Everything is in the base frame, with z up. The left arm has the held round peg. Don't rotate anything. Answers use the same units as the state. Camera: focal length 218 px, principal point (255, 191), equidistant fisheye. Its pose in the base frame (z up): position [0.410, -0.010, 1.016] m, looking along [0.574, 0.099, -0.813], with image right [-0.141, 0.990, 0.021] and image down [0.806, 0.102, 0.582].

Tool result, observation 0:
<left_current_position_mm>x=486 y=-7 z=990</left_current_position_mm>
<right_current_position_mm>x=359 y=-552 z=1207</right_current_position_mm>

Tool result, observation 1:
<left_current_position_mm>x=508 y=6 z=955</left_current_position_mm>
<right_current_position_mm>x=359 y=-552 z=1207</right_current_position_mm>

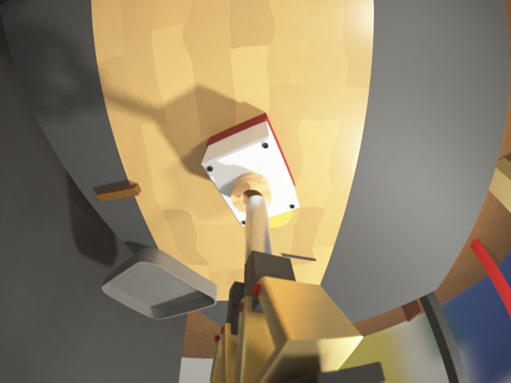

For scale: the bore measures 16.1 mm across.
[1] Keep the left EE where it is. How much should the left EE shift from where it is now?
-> x=0 y=0 z=0
